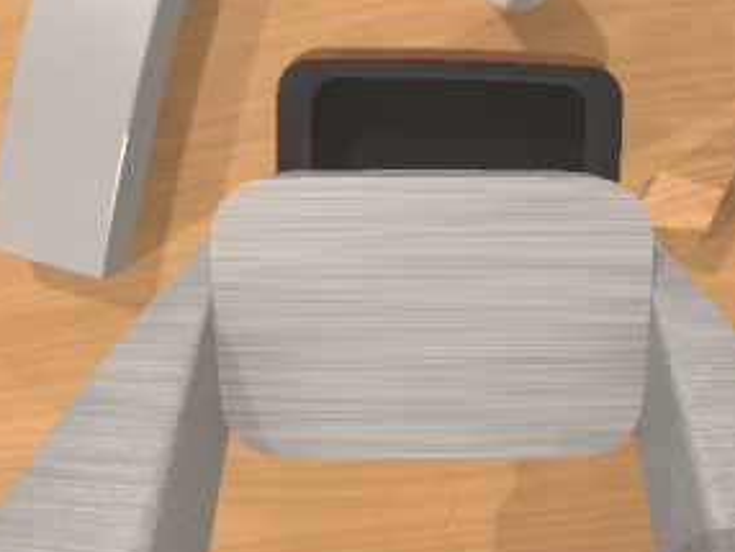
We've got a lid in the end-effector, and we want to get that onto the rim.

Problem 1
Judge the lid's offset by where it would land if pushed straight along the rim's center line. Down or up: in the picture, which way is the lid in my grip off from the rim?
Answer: down
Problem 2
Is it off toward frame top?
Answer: No
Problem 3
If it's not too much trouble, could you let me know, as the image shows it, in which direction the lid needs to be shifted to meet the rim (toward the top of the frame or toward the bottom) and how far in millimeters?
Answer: Toward the top of the frame, 17.2 mm
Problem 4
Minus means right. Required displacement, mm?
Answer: -2.4 mm
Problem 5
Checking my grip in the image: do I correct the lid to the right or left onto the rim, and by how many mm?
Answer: Right, 2.4 mm
